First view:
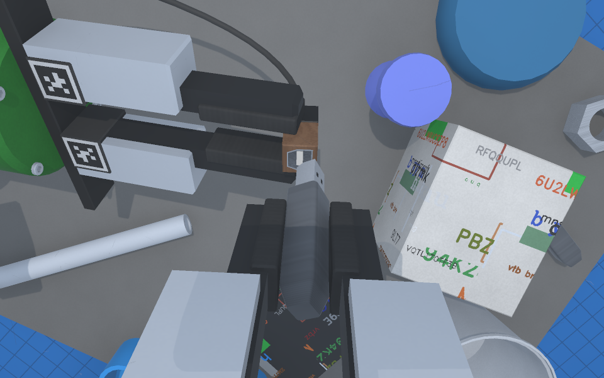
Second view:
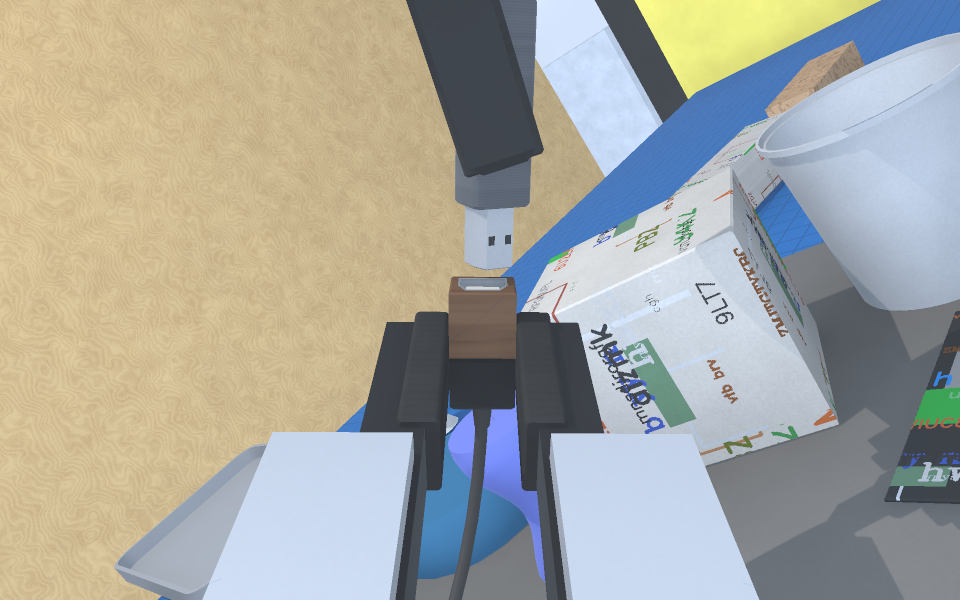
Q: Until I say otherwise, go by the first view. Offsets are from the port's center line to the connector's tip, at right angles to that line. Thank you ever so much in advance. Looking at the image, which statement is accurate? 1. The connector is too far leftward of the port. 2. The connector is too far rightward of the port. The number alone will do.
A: 2

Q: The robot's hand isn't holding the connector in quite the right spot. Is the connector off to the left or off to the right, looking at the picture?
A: It's off to the right.

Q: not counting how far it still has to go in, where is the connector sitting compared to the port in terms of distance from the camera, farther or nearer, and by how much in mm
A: farther, 2 mm

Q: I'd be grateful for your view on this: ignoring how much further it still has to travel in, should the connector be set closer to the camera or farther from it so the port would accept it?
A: closer

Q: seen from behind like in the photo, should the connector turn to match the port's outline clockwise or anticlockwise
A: clockwise

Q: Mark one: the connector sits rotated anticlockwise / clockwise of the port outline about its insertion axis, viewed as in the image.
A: anticlockwise
